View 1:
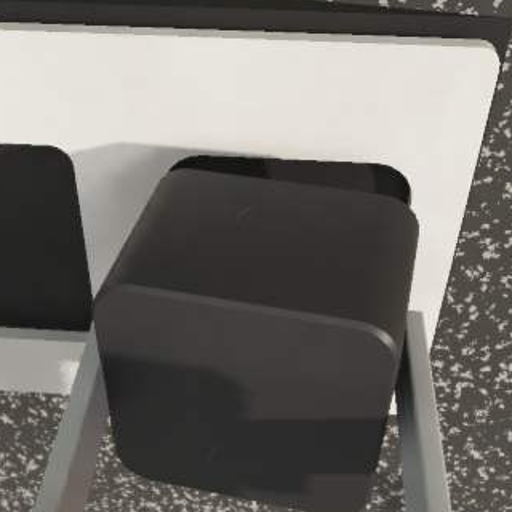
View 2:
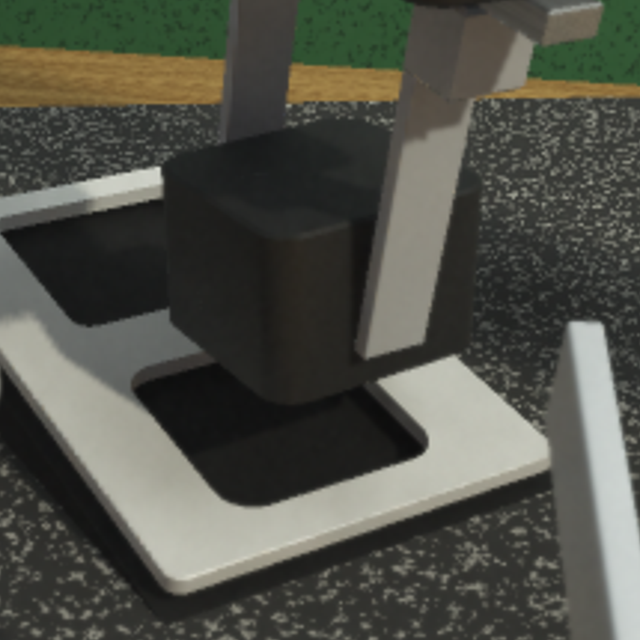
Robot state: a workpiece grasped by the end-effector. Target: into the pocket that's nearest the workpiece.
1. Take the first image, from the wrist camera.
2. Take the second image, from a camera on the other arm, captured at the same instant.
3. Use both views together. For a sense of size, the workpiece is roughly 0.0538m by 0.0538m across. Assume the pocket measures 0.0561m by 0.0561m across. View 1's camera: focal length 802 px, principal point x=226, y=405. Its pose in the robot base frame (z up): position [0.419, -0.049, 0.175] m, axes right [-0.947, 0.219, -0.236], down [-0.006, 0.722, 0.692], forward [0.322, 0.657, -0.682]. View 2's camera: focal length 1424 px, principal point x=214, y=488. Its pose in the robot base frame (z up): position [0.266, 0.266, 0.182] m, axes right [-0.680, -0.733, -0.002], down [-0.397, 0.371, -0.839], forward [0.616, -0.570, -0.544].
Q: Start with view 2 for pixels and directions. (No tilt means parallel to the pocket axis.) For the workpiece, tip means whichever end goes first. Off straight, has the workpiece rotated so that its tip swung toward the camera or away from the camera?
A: Toward the camera
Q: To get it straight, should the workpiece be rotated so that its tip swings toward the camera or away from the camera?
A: Away from the camera
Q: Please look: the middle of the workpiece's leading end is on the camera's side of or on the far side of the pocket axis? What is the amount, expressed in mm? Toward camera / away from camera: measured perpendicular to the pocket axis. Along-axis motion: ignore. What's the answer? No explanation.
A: 5 mm to the far side
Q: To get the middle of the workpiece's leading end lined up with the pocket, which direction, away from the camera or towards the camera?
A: towards
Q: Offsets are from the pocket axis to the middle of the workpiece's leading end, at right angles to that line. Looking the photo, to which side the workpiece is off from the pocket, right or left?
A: Right
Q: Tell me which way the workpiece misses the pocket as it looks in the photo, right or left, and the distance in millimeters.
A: Right, 7 millimeters
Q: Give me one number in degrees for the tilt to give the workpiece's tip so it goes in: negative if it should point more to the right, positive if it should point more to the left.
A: +7°
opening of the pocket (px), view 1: x=281, y=265
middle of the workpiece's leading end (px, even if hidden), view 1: x=279, y=288
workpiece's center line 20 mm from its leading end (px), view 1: x=260, y=349
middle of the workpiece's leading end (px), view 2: x=317, y=331
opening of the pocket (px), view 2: x=278, y=410
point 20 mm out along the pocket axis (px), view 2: x=287, y=340
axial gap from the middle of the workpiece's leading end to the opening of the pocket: 20 mm
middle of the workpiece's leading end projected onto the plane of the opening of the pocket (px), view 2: x=307, y=401
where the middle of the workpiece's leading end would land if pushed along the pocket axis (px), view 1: x=282, y=236
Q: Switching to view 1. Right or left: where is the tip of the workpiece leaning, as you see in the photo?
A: right
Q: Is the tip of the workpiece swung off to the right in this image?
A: Yes.
